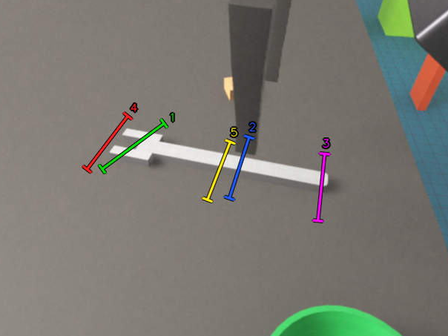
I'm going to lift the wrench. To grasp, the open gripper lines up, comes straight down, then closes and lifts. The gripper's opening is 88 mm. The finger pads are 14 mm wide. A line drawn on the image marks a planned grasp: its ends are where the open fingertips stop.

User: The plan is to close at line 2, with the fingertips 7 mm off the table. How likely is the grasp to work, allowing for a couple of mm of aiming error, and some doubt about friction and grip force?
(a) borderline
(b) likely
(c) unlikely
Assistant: b
